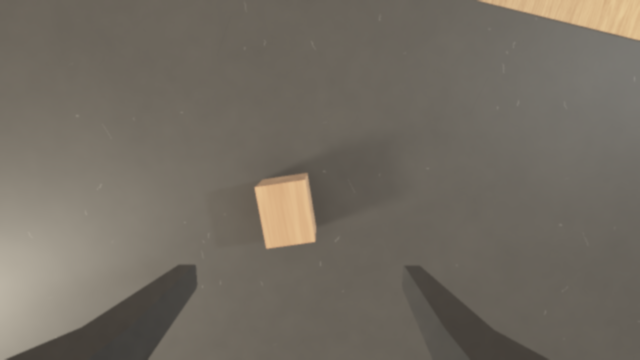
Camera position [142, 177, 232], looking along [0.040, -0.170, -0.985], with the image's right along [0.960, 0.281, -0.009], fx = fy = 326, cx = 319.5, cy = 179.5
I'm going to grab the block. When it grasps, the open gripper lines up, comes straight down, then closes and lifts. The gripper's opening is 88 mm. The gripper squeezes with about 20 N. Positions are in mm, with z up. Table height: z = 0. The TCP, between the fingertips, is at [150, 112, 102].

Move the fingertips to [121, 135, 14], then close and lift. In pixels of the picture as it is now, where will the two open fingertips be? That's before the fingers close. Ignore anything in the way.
[210, 173] and [340, 173]

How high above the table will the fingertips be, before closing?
14 mm

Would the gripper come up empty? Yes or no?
Yes
